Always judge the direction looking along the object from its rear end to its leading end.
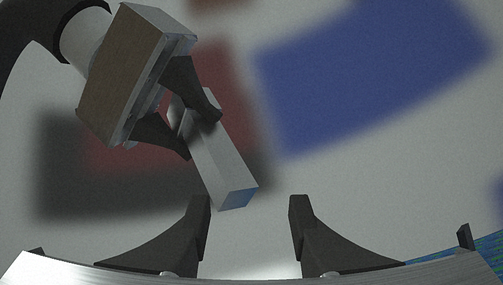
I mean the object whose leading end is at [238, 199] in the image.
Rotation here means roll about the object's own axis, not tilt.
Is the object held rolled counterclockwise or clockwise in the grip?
Clockwise

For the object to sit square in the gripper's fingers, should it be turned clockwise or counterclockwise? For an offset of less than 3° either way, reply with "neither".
Counterclockwise
